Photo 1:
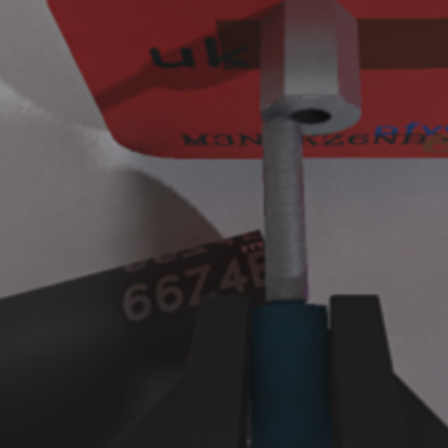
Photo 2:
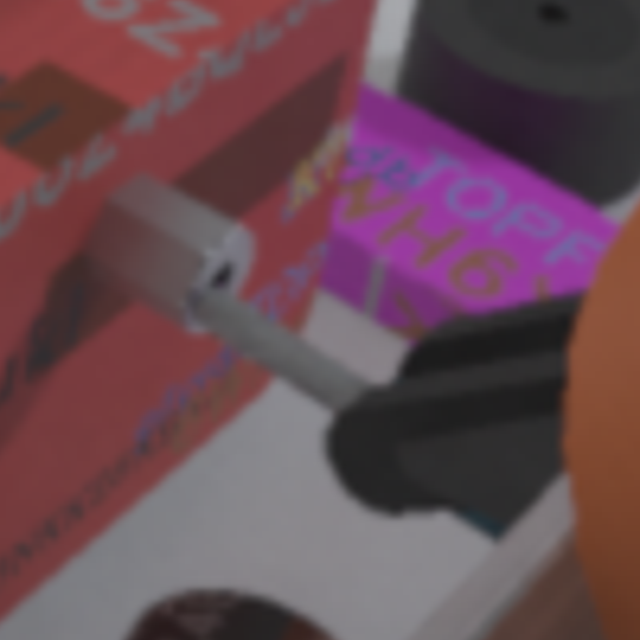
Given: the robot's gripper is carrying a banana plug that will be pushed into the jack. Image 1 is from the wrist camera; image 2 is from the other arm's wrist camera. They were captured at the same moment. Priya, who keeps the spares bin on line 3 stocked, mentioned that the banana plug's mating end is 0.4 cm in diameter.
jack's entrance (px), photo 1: [310, 116]
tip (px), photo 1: [281, 119]
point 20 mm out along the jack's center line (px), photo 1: [314, 324]
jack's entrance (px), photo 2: [219, 282]
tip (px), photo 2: [202, 301]
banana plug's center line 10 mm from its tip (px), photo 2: [296, 362]
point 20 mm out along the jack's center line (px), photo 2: [411, 391]
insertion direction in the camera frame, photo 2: [-0.78, -0.46, 0.42]
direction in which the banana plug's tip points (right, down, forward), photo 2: [-0.79, -0.52, 0.33]
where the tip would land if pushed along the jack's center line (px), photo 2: [199, 299]
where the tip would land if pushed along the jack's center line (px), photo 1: [281, 117]
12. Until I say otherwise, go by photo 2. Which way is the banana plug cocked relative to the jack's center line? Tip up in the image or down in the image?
up
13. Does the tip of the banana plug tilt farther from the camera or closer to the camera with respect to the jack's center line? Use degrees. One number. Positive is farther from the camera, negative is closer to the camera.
-5
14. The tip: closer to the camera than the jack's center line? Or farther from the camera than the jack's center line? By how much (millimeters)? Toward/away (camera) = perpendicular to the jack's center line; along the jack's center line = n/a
closer, 2 mm
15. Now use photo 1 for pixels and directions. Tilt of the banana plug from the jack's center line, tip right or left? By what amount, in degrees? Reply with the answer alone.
left, 2°
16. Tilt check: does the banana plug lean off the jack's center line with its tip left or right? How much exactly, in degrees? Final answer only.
left, 2°
